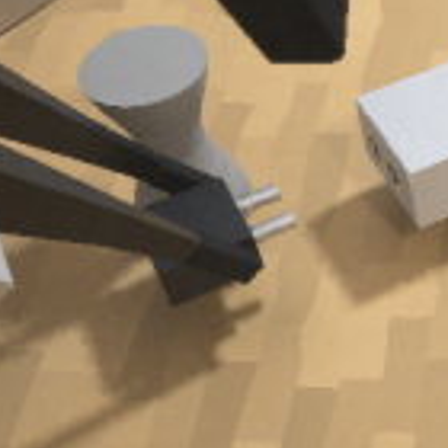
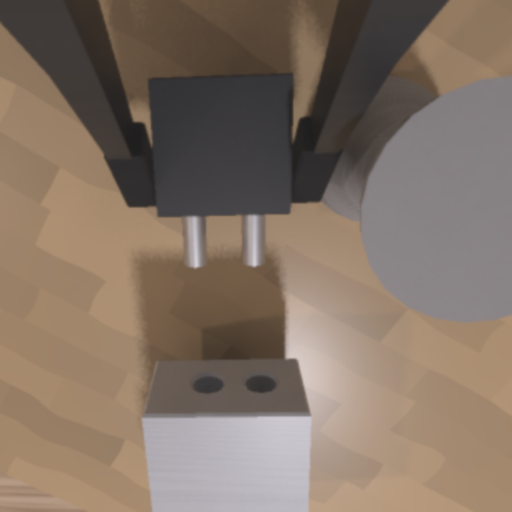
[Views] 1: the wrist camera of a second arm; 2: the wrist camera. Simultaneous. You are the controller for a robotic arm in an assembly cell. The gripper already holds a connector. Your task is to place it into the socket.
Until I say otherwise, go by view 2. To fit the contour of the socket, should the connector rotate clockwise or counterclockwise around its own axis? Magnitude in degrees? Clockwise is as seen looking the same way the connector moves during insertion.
1 deg clockwise
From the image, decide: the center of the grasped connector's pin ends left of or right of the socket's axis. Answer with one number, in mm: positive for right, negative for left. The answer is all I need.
-1
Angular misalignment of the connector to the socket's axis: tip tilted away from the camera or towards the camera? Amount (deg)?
1 deg towards
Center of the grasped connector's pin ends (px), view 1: (285, 204)
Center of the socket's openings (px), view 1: (383, 161)
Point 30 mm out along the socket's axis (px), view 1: (281, 203)
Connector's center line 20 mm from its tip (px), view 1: (212, 234)
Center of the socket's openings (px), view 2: (234, 381)
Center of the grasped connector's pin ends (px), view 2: (224, 262)
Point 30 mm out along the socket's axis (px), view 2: (230, 258)
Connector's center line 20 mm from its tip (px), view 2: (222, 165)
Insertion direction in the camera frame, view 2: [0.05, 0.94, 0.35]
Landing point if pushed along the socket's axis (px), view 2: (229, 382)
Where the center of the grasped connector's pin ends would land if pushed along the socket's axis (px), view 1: (385, 164)
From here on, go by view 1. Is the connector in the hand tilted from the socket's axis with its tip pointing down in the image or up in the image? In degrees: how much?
0 deg
